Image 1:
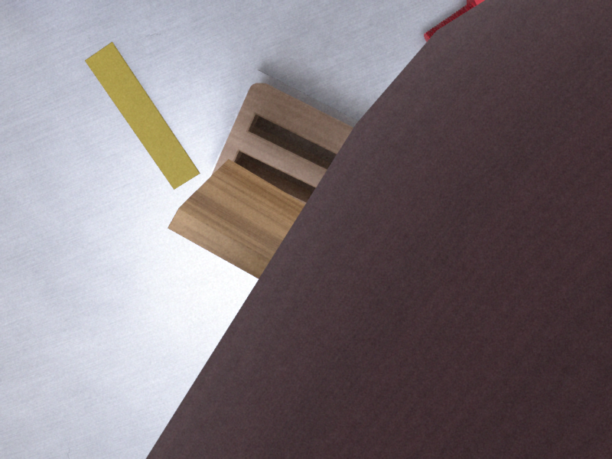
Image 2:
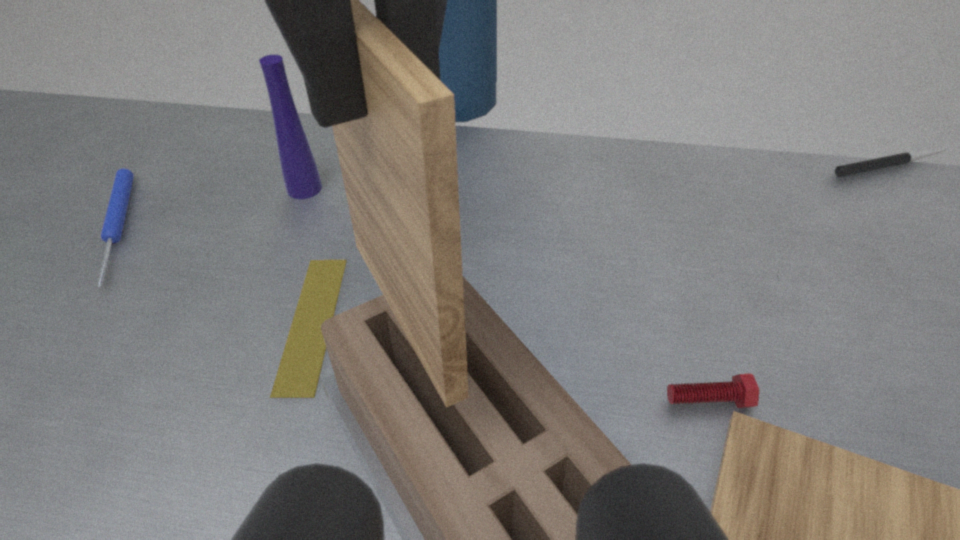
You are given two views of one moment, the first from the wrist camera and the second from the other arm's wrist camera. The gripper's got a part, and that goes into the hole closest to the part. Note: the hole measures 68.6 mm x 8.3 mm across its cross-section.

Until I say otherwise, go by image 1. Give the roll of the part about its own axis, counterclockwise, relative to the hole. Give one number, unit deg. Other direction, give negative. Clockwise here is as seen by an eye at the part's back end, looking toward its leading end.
-5
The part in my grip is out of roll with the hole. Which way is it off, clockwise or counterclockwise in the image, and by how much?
Clockwise, by 5°.
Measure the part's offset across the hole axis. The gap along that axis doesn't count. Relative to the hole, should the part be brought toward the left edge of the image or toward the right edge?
It should be brought toward the right edge.
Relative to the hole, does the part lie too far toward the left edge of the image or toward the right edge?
It lies too far toward the left edge.
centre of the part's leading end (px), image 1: (296, 207)
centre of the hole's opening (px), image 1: (302, 191)
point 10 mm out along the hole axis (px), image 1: (302, 195)
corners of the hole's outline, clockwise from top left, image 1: (238, 150), (371, 214), (363, 229), (231, 167)
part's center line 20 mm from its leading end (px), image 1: (295, 220)
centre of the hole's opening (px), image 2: (422, 382)
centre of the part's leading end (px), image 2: (406, 314)
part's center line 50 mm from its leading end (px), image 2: (384, 163)
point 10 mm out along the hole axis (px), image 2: (419, 362)
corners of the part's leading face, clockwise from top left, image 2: (356, 247), (375, 241), (468, 398), (446, 407)
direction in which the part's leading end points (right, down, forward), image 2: [0.02, 0.72, 0.69]
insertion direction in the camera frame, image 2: [0.02, 0.72, 0.69]
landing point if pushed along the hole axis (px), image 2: (415, 379)
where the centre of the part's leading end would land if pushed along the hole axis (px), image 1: (297, 191)
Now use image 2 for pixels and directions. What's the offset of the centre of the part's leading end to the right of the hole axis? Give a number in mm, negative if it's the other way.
-1.9
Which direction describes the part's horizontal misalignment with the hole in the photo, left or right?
Left
